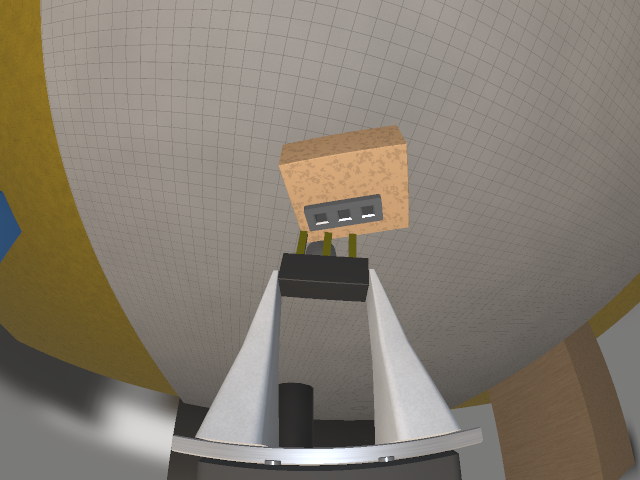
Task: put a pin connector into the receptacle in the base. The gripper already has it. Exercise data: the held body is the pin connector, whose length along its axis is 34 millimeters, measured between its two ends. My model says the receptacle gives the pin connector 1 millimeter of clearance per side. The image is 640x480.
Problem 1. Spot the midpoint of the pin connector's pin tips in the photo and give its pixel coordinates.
(328, 234)
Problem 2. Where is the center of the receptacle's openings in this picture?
(344, 215)
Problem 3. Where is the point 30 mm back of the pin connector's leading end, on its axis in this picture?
(323, 283)
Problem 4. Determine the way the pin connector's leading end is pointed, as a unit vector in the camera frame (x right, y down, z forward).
[0.08, -0.70, 0.71]
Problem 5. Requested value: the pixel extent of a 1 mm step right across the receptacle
2.0
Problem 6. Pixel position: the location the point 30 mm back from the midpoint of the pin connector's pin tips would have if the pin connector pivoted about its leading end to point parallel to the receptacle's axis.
(329, 283)
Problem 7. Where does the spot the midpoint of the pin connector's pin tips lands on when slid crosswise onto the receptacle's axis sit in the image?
(345, 227)
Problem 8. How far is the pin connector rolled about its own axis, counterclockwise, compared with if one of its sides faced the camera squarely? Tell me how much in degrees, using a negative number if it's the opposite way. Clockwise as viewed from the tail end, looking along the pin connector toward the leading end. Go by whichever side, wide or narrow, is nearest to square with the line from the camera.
3
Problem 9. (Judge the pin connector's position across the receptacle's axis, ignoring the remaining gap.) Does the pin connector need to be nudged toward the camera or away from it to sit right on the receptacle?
Toward it
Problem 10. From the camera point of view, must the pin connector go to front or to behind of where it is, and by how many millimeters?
To front, 4.2 mm
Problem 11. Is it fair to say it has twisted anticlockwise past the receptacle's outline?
No
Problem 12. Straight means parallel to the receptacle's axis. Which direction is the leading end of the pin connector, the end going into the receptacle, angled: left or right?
right
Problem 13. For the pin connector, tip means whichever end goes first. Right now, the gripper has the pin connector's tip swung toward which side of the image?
Right
